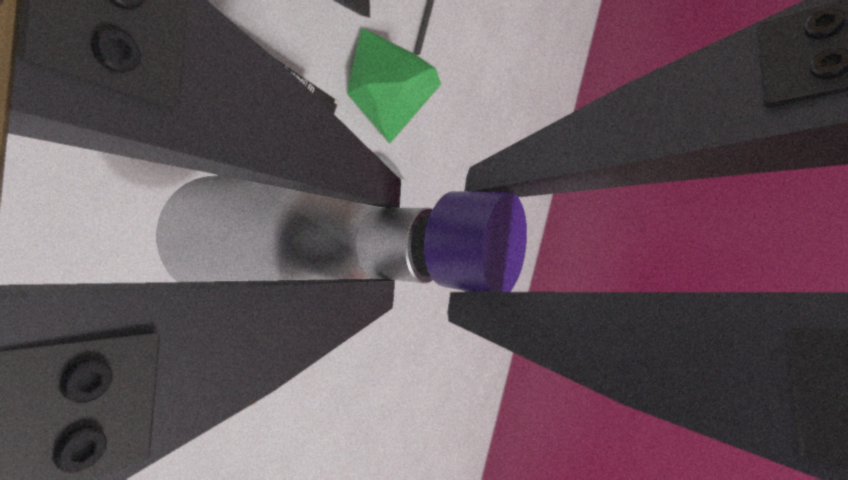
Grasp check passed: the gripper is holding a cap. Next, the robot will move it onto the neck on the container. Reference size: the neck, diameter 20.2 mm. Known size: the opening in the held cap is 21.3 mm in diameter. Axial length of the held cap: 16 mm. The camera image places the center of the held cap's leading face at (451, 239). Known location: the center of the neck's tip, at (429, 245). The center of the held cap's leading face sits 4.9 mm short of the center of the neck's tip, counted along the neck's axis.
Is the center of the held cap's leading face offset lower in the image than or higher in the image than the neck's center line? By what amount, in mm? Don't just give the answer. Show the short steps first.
Leading end at (451, 239), neck at (429, 245)
Gap along the axis ≈ 4.9 mm
Pushed straight on, it lands at (435, 238)
Its miss has a component of 7.1 px toward the top of the picture
Scale that way ≈ 3.74 px/mm
Offset = 7.1 / 3.74 = 1.9 mm
Answer: higher, 1.9 mm

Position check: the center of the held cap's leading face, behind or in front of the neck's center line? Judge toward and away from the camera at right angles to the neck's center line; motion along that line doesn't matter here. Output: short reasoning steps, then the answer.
Leading end at (451, 239), neck at (429, 245)
Gap along the axis ≈ 4.9 mm
Pushed straight on, it lands at (435, 238)
Its miss has a component of 6.0 px away from the viewer
Scale that way ≈ 2.01 px/mm
Offset = 6.0 / 2.01 = 3.0 mm
Answer: behind

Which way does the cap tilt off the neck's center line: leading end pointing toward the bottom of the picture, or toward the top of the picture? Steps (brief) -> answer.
Leading end at (451, 239)
10 mm back along its center line: (485, 243)
If it were straight, that would be at (485, 240)
The difference has a component of 2.7 px toward the bottom of the picture
At about 3.99 px/mm, that's 2.7 / 3.99 = 0.7 mm
Its rear end leans asin(0.7 / 10) = 4° that way, so its leading end points toward the top of the picture
Answer: up

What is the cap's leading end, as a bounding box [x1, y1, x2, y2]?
[423, 190, 474, 286]

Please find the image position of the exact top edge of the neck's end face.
(430, 208)

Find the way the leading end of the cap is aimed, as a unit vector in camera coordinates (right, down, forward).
[-0.82, -0.10, 0.57]

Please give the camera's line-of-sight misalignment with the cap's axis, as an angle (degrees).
59 deg
